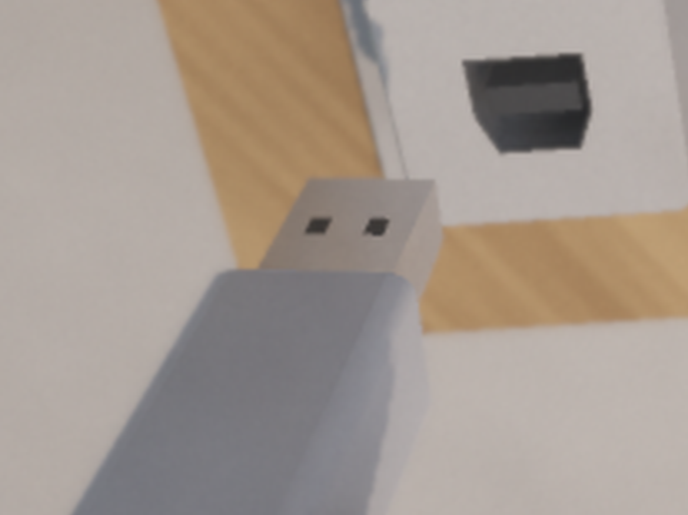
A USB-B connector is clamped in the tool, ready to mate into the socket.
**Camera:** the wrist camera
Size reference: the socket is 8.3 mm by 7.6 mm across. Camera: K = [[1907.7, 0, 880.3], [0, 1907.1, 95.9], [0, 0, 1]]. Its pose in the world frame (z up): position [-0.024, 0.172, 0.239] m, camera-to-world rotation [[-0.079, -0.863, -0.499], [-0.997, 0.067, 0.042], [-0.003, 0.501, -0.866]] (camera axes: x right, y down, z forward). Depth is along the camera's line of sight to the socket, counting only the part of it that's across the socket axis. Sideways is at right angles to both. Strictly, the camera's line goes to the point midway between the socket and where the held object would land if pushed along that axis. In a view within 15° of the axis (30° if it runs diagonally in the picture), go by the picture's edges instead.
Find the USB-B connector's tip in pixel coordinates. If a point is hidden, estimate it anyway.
[380, 225]
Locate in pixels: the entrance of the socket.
[531, 104]
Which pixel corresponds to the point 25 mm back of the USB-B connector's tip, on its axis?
[252, 487]
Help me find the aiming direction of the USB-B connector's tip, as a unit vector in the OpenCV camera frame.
[0.04, -0.49, 0.87]
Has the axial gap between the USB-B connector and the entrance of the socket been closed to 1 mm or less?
No
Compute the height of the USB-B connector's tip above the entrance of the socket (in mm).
11.8 mm
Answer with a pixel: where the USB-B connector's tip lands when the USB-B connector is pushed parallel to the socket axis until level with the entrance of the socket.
[420, 129]
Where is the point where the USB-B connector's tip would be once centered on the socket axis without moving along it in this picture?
[501, 199]
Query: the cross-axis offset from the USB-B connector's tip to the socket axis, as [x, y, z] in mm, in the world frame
[1.3, -8.0, 0.0]
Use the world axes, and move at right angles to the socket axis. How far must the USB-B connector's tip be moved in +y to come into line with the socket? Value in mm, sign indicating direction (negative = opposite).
-8.0
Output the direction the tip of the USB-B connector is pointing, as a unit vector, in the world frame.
[-0.02, -0.04, -1.00]
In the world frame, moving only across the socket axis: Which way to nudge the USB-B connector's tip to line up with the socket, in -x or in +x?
+x
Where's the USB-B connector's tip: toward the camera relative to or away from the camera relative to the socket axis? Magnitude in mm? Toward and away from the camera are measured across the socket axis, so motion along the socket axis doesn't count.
Away, 4.9 mm
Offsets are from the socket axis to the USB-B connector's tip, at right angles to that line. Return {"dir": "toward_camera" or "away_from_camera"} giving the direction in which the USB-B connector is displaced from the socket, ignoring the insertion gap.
{"dir": "away_from_camera"}
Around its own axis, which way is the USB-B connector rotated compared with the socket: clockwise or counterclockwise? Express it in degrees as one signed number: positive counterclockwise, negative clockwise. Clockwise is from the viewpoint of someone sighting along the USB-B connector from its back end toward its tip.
-5
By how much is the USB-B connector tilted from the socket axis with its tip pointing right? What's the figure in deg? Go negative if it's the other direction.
2
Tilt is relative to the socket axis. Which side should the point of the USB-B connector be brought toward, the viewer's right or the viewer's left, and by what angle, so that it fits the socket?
The viewer's left, 2°
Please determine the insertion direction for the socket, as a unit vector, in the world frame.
[0.00, 0.00, -1.00]
